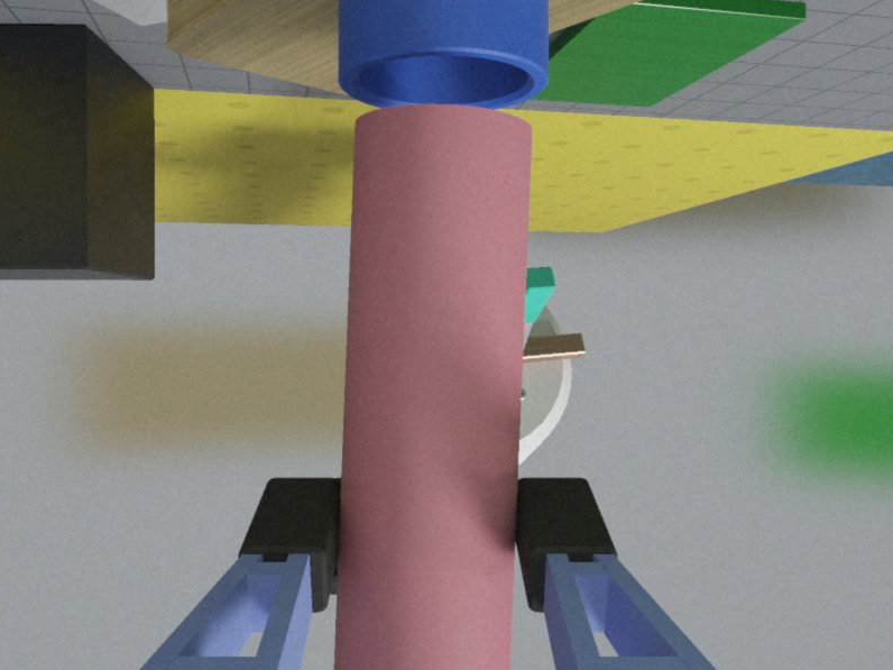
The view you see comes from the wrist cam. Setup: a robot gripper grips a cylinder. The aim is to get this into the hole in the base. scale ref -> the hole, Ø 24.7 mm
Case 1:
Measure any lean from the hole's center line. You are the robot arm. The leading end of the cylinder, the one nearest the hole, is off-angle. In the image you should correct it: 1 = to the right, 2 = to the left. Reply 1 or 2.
2
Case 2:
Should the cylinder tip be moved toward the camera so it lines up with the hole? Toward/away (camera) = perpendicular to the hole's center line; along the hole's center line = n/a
No
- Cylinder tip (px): (443, 129)
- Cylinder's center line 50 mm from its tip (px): (428, 489)
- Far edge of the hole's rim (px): (443, 110)
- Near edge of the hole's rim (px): (443, 57)
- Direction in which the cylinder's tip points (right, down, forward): [0.04, -1.00, -0.01]
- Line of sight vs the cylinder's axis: 76°
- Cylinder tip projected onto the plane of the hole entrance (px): (443, 73)
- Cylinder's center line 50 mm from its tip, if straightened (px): (443, 489)
